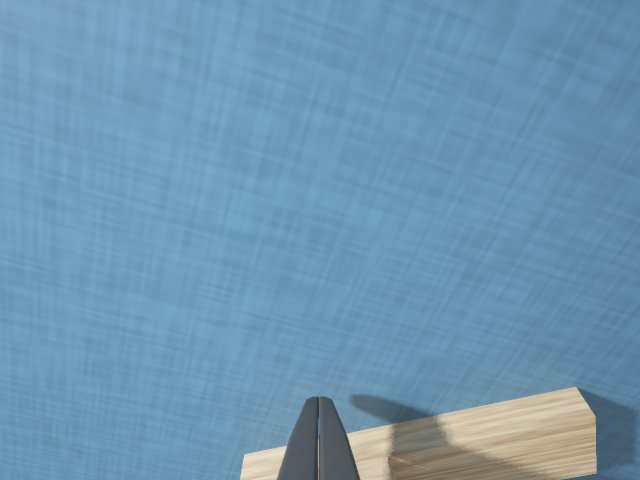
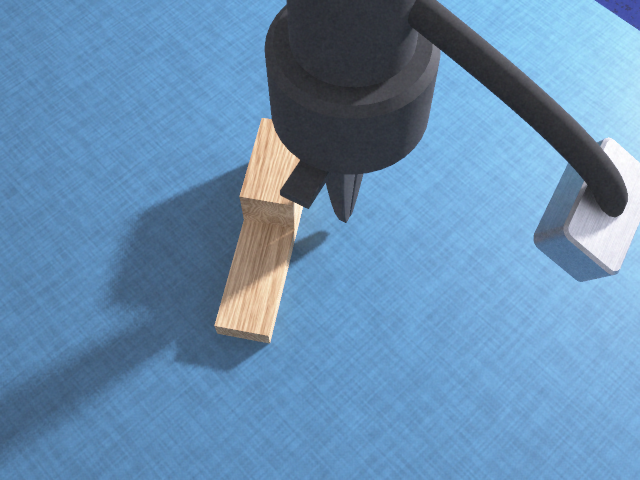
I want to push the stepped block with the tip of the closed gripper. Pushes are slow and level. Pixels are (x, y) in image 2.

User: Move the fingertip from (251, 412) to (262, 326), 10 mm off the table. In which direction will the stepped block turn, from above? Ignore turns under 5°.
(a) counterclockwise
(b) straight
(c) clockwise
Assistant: b
